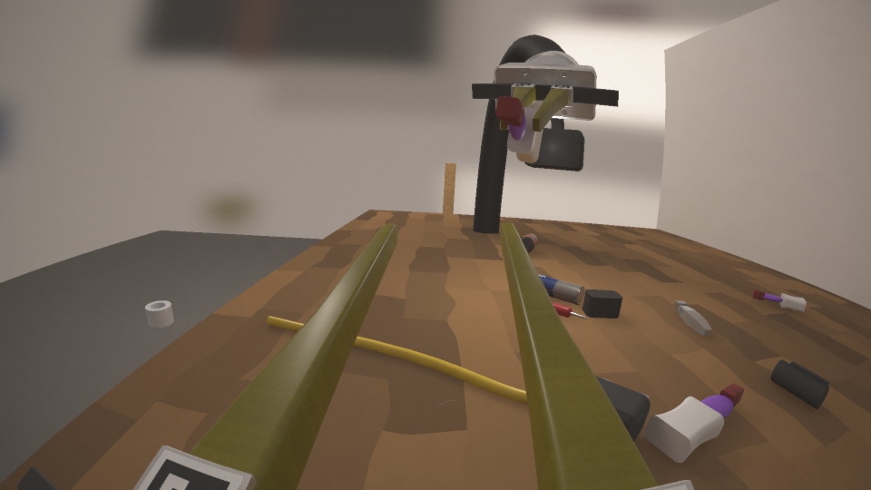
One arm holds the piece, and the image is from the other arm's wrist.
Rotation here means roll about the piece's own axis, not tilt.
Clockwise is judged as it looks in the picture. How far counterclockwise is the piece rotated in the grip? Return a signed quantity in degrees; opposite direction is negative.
-6
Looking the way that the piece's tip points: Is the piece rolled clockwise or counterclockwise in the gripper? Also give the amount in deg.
6° counterclockwise
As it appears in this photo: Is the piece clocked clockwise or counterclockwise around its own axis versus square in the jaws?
clockwise
